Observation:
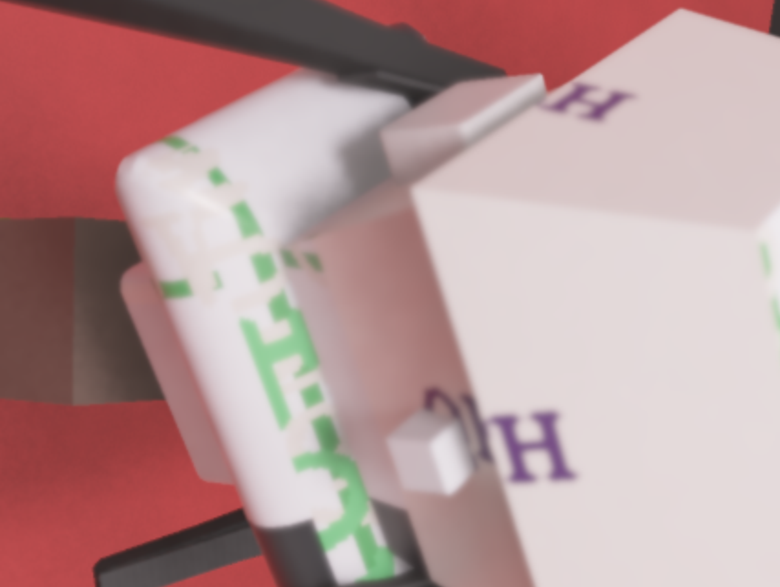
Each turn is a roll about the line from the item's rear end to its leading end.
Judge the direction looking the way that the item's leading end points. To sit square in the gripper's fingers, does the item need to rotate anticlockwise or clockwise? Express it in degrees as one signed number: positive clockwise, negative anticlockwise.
27
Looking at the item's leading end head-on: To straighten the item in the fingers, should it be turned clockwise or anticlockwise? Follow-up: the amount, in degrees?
anticlockwise, 27°
